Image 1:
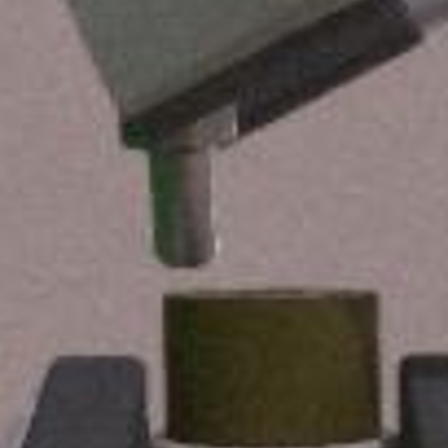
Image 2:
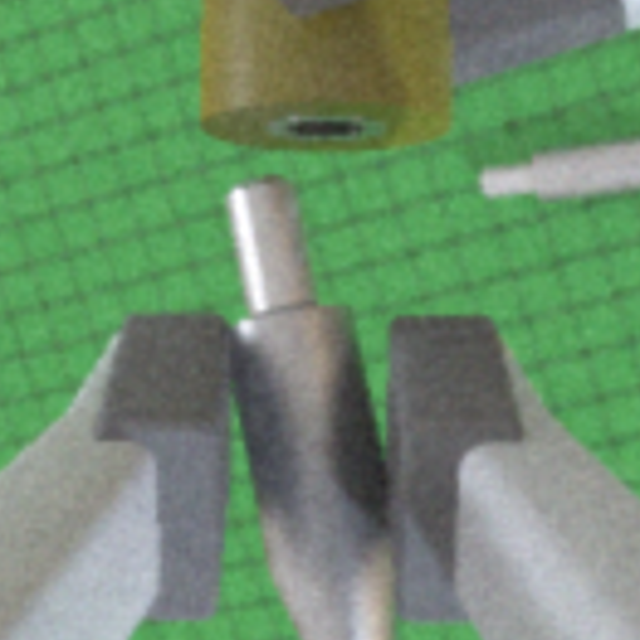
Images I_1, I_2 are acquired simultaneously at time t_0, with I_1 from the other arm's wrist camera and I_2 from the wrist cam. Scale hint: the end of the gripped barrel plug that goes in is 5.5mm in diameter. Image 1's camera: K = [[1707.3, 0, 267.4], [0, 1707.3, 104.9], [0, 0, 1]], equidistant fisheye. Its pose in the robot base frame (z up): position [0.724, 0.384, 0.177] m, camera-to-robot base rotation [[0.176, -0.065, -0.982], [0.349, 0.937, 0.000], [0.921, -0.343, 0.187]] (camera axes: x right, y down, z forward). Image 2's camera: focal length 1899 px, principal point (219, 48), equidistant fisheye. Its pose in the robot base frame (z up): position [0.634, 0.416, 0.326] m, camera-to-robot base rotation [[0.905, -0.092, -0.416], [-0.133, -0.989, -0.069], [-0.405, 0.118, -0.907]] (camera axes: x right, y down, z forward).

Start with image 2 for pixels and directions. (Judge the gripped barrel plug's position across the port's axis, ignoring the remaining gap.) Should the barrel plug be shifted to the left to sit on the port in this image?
No
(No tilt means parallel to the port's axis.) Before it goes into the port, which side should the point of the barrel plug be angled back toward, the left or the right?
It should be angled back toward the right.
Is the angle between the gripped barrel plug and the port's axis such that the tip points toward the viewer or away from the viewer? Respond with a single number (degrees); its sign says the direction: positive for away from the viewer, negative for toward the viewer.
0
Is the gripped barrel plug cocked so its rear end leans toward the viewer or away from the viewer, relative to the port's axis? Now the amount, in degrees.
0°
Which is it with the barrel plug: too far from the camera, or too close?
Too far from the camera, 8.8 mm.
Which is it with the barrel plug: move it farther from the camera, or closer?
Move it closer to the camera, 8.8 mm.
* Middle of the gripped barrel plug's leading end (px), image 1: (186, 263)
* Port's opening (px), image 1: (271, 293)
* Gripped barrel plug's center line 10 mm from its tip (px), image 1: (179, 152)
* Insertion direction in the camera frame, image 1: [0.01, 1.00, -0.06]
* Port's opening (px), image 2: (325, 128)
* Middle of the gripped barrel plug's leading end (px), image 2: (258, 181)
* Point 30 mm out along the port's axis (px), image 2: (322, 541)
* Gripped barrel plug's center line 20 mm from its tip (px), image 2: (310, 434)
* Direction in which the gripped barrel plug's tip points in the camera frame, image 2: [-0.19, -0.95, 0.25]
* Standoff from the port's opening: 2.4 mm
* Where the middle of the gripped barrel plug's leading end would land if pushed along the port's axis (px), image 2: (259, 151)
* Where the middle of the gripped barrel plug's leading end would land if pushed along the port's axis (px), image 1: (187, 290)
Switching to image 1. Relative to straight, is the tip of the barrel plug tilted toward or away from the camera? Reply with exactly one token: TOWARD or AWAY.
AWAY
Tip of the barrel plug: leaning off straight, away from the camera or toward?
Away
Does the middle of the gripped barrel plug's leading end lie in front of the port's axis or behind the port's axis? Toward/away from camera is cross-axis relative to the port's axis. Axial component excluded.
Behind
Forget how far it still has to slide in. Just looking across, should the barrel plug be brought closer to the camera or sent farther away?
closer
